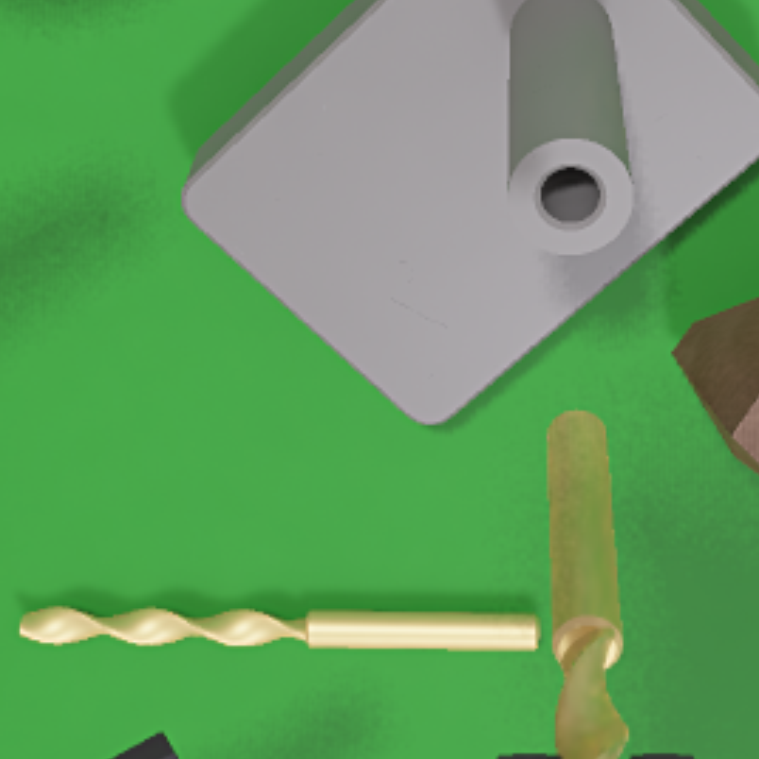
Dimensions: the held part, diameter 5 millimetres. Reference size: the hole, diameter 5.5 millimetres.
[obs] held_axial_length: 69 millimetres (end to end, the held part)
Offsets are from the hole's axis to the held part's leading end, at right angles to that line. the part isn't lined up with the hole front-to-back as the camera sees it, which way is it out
back, away from the camera
